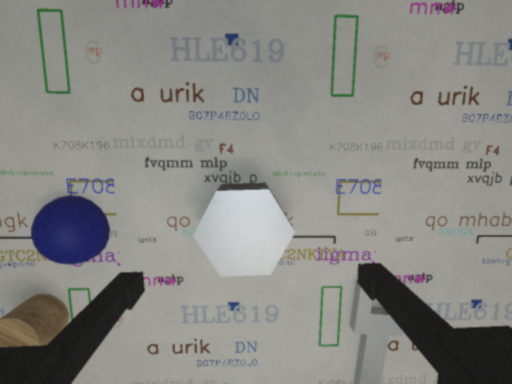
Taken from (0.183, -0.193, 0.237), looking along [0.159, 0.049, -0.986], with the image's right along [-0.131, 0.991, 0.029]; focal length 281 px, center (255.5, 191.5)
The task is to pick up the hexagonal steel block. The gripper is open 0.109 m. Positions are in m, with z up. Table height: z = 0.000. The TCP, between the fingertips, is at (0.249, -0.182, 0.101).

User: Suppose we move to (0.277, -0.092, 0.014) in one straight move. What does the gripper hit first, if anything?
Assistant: The hexagonal steel block

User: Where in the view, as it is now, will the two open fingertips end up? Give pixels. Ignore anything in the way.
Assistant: (287, 274) and (414, 269)

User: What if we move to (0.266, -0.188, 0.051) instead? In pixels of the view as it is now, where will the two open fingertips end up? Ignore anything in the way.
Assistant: (161, 268) and (317, 262)

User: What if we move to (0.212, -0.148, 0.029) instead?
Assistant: (229, 194) and (373, 189)
